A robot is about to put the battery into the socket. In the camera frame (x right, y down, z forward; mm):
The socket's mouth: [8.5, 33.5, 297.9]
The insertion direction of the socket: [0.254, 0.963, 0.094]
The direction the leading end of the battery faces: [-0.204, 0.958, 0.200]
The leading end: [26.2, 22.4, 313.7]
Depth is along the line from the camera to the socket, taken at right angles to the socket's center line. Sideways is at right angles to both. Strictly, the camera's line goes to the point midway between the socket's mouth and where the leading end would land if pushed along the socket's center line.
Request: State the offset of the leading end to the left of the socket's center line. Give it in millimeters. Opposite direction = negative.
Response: -19.4
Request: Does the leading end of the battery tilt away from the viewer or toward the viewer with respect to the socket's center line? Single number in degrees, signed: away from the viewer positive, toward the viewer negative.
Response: +6.6
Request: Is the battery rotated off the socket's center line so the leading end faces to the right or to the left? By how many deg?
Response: 26.4° left
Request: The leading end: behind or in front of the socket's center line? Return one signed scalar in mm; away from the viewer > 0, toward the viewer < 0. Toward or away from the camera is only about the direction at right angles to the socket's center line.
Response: +16.9
